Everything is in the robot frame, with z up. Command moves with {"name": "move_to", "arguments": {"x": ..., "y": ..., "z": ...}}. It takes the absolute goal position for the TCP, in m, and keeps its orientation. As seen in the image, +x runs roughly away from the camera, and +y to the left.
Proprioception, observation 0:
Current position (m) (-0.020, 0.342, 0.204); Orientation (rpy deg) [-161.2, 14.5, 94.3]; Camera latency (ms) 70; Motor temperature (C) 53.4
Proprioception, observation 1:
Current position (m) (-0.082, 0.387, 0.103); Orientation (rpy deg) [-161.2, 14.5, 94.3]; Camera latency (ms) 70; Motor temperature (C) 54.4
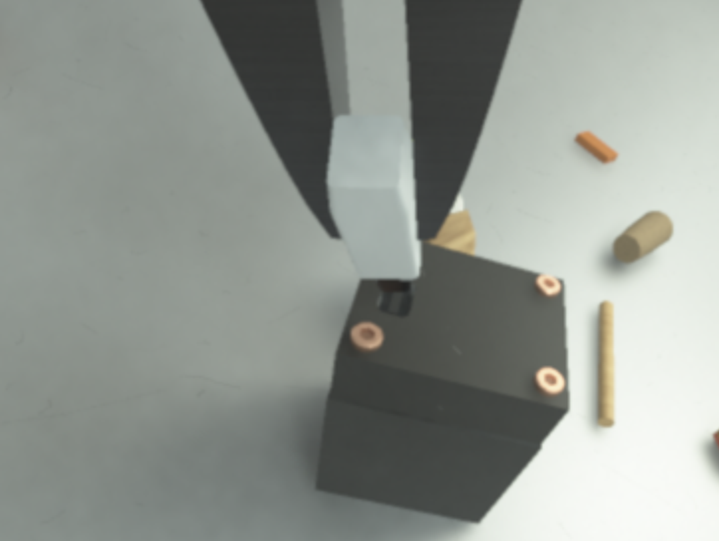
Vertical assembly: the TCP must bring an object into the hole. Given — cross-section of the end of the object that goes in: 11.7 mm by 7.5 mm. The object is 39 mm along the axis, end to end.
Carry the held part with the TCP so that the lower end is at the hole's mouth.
{"name": "move_to", "arguments": {"x": -0.078, "y": 0.385, "z": 0.090}}
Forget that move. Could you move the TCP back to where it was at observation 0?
{"name": "move_to", "arguments": {"x": -0.020, "y": 0.342, "z": 0.204}}
